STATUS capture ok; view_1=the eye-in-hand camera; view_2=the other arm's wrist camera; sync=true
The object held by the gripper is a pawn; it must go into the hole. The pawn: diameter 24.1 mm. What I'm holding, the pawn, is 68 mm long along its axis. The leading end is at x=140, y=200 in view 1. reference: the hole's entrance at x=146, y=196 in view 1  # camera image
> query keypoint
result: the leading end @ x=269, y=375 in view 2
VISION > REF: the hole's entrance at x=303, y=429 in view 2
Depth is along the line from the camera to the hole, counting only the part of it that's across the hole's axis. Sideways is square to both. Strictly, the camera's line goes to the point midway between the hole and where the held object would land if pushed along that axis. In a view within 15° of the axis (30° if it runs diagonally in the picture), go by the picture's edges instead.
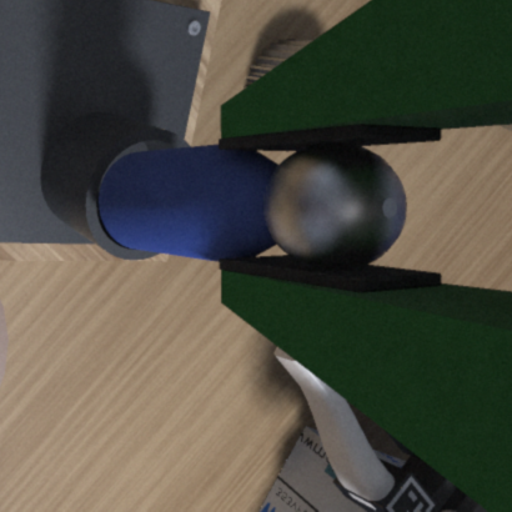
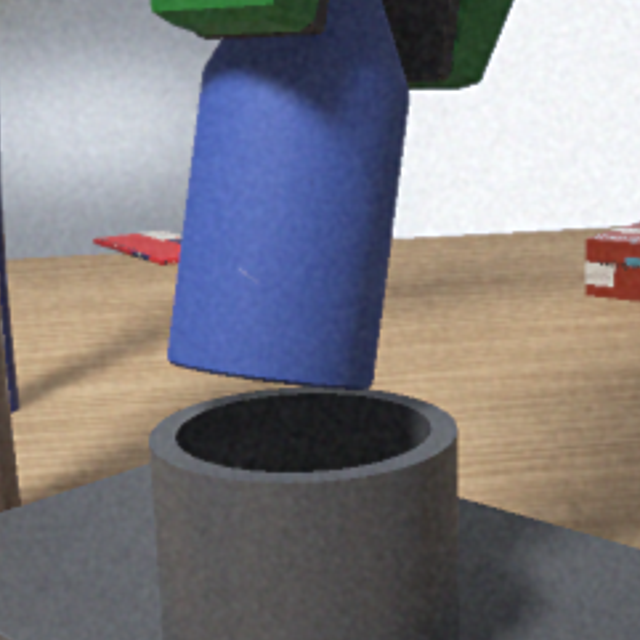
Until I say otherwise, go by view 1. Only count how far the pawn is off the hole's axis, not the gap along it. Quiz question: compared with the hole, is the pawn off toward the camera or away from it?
Toward it
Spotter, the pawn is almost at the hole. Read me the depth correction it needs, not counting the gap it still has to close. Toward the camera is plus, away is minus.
-5 mm
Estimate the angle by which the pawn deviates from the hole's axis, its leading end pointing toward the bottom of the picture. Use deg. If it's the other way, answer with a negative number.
14
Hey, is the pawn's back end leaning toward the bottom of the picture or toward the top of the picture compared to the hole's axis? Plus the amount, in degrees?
14° up
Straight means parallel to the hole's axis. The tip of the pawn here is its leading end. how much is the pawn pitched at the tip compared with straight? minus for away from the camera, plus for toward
-6°
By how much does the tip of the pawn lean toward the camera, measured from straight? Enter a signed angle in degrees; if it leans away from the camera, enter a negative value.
-6°
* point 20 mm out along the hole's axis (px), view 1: x=194, y=219
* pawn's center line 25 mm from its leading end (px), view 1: x=206, y=202
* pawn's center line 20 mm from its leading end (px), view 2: x=291, y=203
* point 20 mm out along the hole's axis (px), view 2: x=297, y=256
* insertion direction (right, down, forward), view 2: [0.03, 0.97, 0.24]
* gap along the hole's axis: 5 mm
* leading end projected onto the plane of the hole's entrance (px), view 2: x=271, y=420
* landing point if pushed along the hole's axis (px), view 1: x=128, y=194
